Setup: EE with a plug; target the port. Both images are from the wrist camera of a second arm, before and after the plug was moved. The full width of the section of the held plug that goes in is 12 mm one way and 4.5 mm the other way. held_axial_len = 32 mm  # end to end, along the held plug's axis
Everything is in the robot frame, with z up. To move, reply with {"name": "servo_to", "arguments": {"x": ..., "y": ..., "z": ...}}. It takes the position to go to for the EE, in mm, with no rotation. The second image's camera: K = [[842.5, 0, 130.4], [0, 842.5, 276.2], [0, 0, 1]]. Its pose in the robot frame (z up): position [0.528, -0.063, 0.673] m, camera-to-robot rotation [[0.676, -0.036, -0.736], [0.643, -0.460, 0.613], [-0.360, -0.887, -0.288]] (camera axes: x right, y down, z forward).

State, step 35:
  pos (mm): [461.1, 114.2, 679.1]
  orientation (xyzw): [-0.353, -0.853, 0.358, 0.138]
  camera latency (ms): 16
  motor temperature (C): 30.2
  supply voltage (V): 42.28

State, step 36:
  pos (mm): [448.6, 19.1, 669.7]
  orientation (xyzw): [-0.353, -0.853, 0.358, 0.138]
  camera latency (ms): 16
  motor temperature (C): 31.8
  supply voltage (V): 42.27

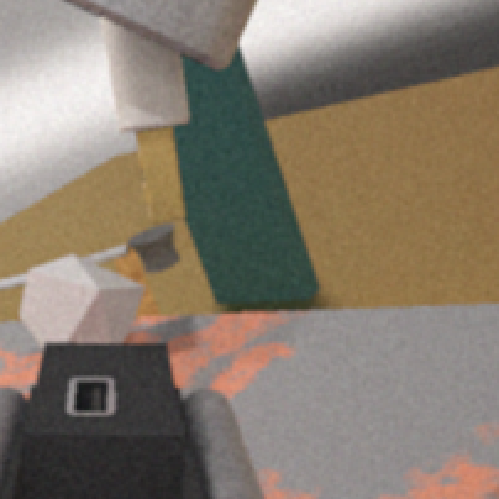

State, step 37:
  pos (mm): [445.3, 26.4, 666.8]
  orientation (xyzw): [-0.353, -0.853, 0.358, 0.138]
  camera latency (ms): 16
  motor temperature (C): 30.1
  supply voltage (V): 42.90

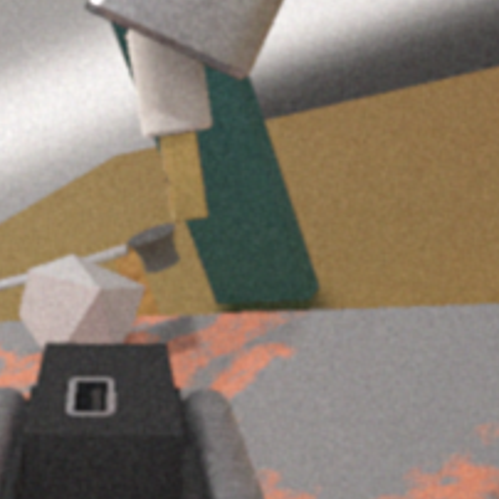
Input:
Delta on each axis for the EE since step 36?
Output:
[-3.3, 7.3, -2.9]

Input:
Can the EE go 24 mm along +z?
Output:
{"name": "servo_to", "arguments": {"x": 445.3, "y": 26.4, "z": 690.8}}

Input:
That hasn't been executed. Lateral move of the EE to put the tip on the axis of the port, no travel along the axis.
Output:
{"name": "servo_to", "arguments": {"x": 436.0, "y": 17.7, "z": 672.0}}
